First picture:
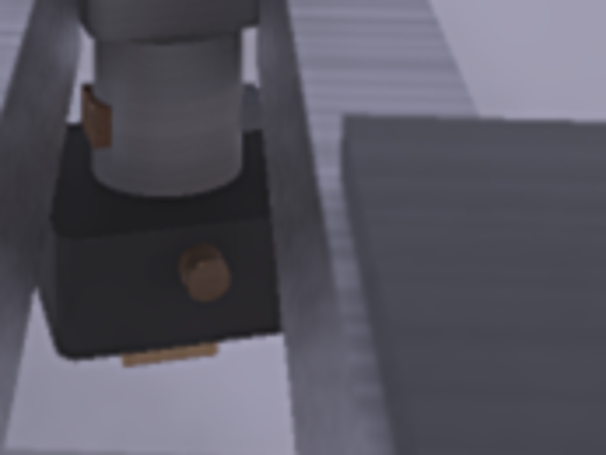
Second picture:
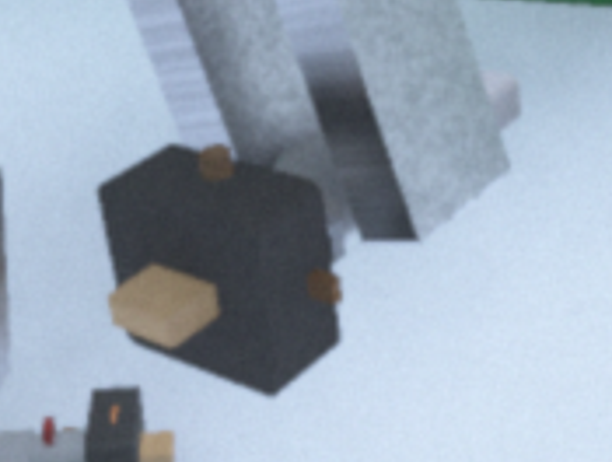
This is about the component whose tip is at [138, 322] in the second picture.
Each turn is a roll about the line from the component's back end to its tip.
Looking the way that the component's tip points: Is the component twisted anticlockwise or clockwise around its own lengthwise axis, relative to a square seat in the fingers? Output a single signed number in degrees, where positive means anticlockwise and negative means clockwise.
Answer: +16
